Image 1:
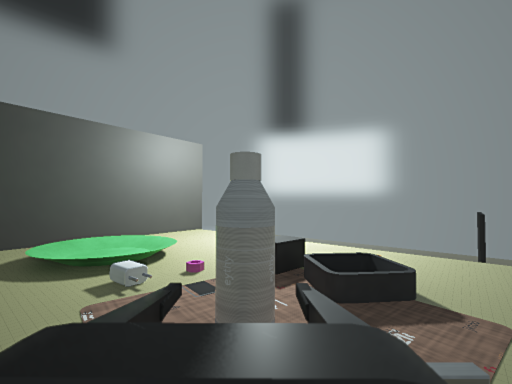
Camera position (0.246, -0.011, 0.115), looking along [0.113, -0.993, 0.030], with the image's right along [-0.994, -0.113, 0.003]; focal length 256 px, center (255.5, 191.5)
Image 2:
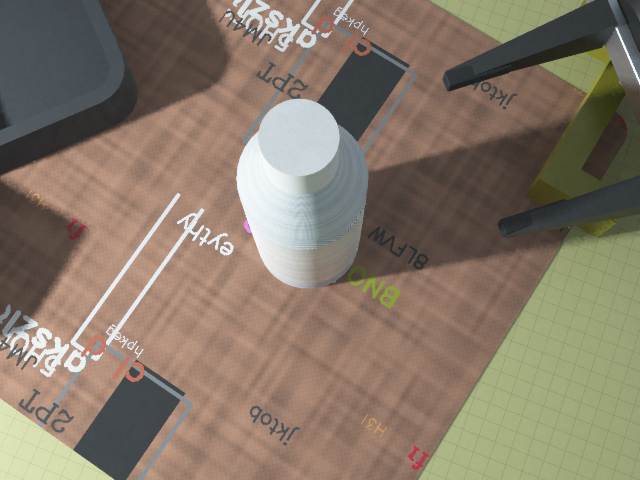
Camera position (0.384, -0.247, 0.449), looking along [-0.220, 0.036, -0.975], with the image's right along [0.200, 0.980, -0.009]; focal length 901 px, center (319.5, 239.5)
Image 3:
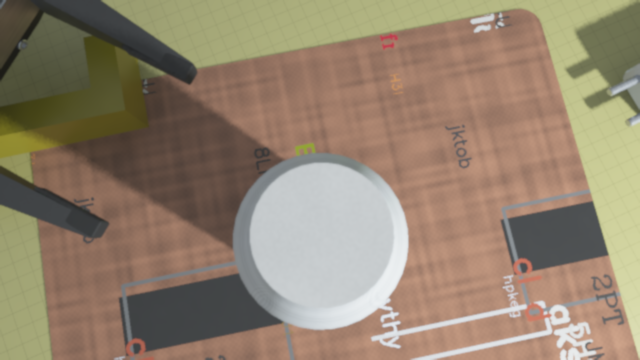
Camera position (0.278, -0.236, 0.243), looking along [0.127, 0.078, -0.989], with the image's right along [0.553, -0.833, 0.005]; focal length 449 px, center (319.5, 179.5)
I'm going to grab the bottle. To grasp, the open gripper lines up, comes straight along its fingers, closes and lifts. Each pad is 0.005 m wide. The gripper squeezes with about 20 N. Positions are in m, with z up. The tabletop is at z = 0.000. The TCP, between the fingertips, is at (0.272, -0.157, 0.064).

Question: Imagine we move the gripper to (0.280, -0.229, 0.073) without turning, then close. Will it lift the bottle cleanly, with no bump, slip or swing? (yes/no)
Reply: yes

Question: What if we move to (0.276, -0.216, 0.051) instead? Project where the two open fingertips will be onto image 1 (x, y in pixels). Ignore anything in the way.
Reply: (206, 279) and (288, 279)

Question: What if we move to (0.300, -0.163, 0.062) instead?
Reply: (140, 287) and (247, 287)

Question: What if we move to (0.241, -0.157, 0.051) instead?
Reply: (234, 314) and (350, 314)

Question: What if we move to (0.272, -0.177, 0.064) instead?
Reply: (194, 278) and (294, 278)
